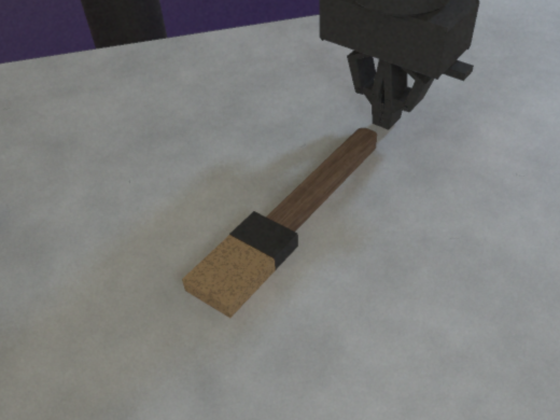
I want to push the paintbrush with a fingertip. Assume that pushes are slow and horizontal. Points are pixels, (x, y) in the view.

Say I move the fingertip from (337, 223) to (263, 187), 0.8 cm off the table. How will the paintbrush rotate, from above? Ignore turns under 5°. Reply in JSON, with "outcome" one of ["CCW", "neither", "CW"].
{"outcome": "CCW"}
